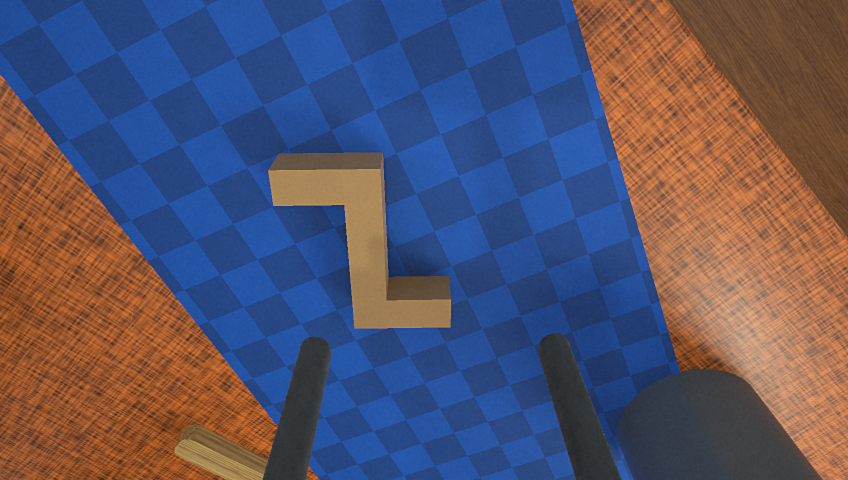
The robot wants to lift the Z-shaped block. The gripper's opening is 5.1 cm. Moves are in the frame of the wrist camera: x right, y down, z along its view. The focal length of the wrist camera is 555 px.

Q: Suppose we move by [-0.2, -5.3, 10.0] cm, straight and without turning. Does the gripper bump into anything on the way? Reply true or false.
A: false

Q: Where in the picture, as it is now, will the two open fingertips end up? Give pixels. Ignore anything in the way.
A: [366, 178] and [486, 176]

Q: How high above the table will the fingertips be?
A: 3.1 cm

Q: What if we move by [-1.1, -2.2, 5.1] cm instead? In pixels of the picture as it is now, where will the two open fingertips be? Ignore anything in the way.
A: [324, 252] and [474, 251]

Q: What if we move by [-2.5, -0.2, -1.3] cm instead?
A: [210, 349] and [438, 346]
